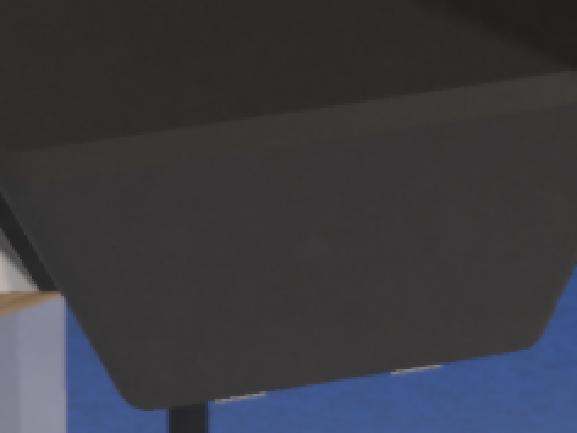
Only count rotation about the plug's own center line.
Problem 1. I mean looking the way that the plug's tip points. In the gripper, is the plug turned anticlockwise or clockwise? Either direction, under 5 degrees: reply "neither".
anticlockwise
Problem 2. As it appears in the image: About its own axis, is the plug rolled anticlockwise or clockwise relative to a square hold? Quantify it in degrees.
8 degrees anticlockwise
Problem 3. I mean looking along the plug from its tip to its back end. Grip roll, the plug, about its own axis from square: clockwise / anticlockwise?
clockwise
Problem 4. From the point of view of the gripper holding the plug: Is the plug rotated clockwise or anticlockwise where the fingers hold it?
anticlockwise
